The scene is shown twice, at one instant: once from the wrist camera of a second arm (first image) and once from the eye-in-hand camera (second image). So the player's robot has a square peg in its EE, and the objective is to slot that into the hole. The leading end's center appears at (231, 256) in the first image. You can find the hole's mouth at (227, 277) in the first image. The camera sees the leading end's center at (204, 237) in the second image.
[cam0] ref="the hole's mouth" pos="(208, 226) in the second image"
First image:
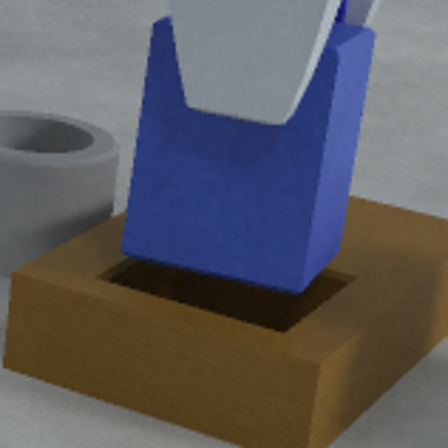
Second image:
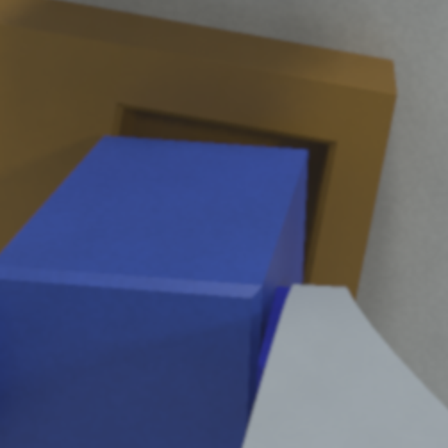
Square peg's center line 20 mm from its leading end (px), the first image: (248, 144)
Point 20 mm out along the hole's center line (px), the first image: (242, 167)
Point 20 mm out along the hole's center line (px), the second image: (186, 294)
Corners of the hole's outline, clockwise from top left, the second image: (121, 109), (330, 146), (292, 339), (88, 305)
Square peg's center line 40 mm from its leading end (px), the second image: (122, 402)
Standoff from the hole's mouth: 4 mm
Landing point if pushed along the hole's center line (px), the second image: (207, 225)
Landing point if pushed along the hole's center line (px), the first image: (228, 277)
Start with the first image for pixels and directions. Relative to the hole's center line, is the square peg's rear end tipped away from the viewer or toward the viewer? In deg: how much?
Away, 4.3°
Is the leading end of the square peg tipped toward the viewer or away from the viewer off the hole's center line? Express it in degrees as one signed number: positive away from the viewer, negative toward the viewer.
-4.3
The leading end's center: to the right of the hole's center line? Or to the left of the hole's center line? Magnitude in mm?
0 mm
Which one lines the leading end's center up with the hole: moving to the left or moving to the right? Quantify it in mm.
0 mm
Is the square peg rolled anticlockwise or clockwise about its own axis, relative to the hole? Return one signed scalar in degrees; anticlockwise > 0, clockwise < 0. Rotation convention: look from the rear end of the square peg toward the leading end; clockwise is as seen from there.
8.1
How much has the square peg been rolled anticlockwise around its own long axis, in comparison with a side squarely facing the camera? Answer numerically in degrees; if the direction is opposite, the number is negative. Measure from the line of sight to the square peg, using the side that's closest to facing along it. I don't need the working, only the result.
-12.2
